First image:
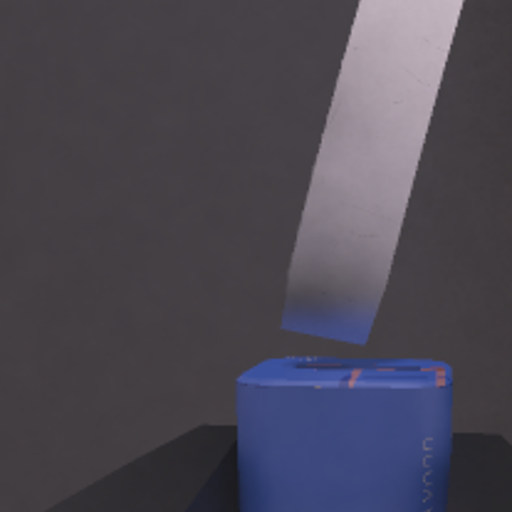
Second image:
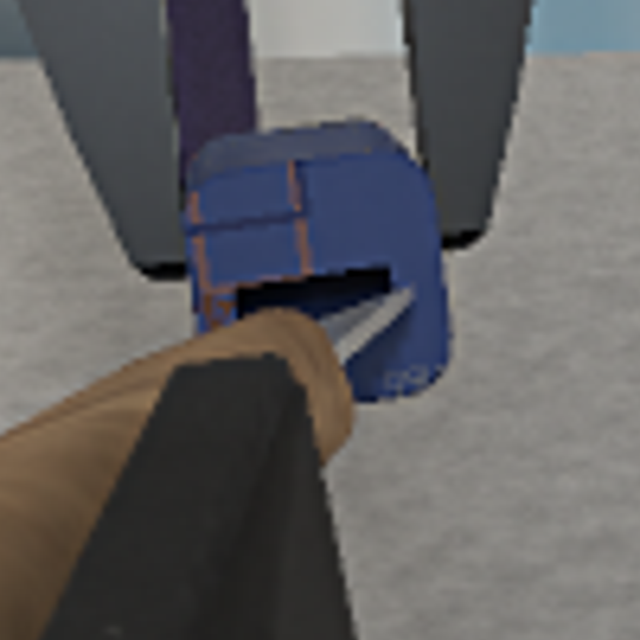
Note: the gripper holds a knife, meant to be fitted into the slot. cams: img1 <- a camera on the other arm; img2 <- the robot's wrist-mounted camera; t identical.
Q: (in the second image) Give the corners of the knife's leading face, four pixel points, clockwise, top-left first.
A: (310, 323), (411, 284), (414, 292), (313, 331)
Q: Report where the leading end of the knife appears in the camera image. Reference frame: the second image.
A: (362, 308)
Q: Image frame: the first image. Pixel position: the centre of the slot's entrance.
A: (356, 367)
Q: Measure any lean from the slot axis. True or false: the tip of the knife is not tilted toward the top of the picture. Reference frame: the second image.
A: True
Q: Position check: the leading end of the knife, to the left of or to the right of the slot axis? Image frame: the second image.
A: right
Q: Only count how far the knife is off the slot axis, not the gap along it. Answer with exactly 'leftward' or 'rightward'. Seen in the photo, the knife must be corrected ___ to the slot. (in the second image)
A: leftward
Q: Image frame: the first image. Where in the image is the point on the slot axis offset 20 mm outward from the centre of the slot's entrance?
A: (359, 205)
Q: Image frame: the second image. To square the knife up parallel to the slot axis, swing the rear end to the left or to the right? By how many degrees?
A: right, 14 deg
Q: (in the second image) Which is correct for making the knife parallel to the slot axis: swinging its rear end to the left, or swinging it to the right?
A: right
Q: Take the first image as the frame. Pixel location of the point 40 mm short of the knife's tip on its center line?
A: (404, 23)
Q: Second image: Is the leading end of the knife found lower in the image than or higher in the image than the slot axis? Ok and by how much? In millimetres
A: 0 mm
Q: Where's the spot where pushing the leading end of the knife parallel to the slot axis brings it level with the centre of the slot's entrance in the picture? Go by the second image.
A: (359, 301)
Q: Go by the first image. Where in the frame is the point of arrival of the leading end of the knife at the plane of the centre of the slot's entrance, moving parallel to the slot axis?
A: (322, 366)
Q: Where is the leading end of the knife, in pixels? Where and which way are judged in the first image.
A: (322, 336)
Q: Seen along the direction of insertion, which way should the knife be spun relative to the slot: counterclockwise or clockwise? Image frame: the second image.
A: It should be spun clockwise.
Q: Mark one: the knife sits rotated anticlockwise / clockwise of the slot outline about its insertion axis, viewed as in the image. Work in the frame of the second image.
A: anticlockwise
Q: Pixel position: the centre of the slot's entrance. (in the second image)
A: (314, 300)
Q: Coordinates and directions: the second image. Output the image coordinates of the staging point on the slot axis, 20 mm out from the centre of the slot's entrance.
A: (325, 339)
